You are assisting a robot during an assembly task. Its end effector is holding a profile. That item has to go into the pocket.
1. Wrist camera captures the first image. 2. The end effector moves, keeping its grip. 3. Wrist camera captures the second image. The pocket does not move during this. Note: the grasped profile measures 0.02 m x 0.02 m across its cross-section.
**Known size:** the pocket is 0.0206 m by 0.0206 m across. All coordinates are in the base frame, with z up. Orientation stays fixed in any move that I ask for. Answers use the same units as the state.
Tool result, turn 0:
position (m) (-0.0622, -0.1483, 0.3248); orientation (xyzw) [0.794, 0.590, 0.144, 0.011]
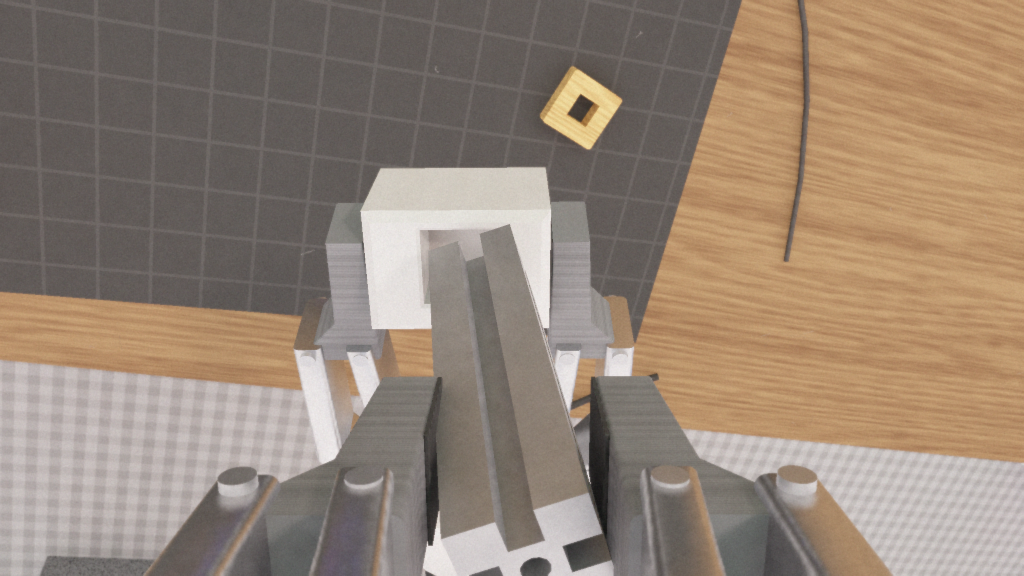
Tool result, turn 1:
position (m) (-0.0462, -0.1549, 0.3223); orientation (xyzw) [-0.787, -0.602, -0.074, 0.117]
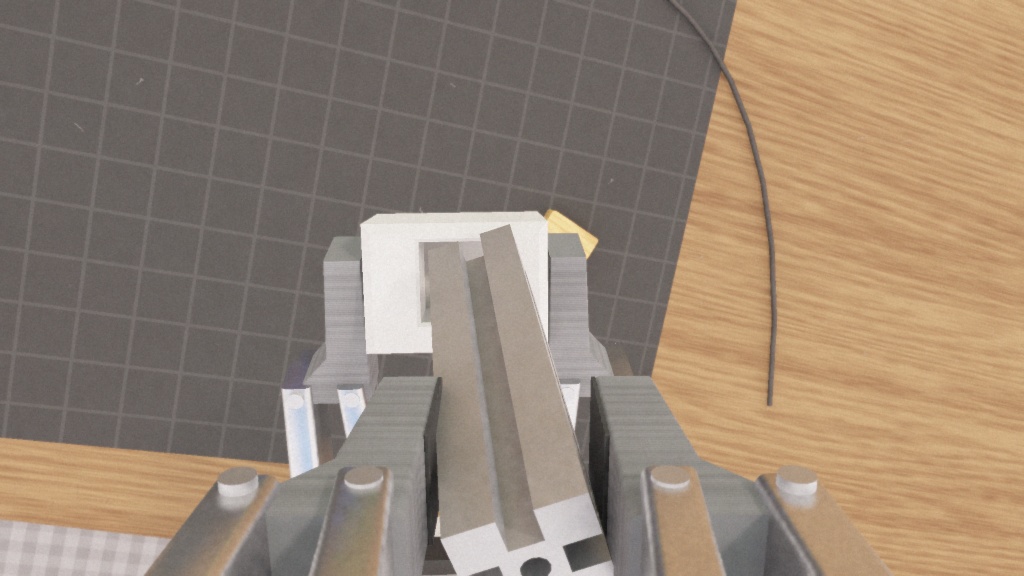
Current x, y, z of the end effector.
(-0.0462, -0.1549, 0.3223)
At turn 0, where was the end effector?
(-0.0622, -0.1483, 0.3248)
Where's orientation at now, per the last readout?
[-0.787, -0.602, -0.074, 0.117]
